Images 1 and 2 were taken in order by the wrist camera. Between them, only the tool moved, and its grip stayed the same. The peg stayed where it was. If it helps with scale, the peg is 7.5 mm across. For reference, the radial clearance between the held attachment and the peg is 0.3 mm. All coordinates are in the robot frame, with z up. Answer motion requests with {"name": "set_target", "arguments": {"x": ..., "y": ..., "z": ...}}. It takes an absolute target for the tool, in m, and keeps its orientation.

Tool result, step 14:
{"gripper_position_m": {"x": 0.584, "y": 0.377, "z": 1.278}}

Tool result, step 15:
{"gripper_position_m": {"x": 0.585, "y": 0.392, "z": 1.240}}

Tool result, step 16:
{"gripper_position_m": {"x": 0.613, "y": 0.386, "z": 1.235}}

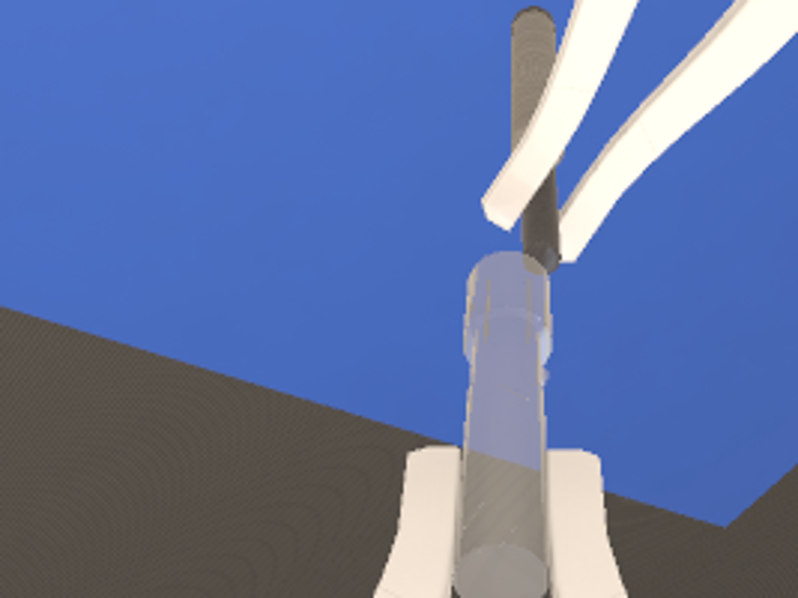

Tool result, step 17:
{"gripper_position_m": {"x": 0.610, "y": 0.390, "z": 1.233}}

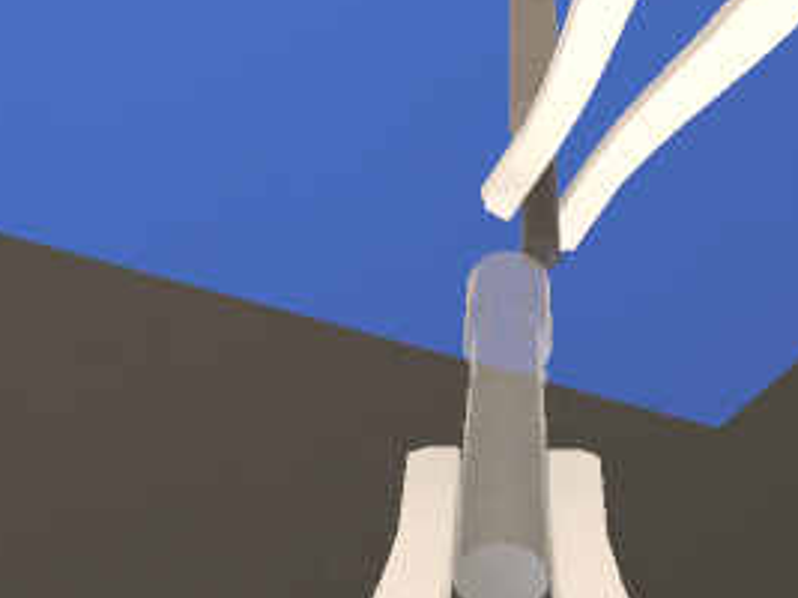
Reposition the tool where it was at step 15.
{"name": "set_target", "arguments": {"x": 0.585, "y": 0.392, "z": 1.240}}

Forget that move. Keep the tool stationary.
{"name": "set_target", "arguments": {"x": 0.610, "y": 0.390, "z": 1.233}}
